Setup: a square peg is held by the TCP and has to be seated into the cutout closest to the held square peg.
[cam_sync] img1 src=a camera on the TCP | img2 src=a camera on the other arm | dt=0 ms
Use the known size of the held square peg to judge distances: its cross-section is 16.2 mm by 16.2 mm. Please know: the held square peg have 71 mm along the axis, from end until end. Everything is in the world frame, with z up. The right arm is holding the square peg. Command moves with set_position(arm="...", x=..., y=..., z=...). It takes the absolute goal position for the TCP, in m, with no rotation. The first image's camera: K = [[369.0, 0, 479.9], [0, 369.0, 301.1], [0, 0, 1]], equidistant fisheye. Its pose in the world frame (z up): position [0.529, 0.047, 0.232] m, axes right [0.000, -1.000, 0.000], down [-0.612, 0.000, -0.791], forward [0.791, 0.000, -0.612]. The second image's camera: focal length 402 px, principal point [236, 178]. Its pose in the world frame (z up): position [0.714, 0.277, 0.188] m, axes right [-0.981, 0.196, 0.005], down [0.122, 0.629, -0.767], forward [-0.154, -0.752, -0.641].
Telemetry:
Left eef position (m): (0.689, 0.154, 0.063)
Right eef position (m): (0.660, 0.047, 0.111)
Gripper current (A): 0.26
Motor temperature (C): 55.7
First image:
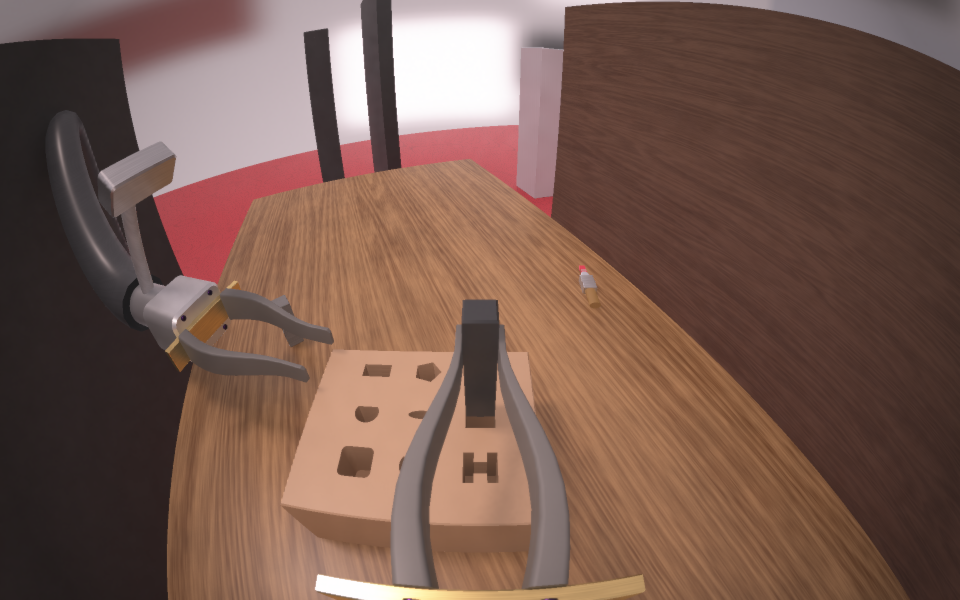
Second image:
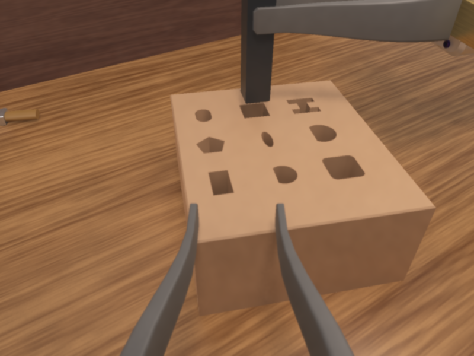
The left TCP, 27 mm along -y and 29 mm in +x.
set_position(arm="left", x=0.718, y=0.127, z=0.063)
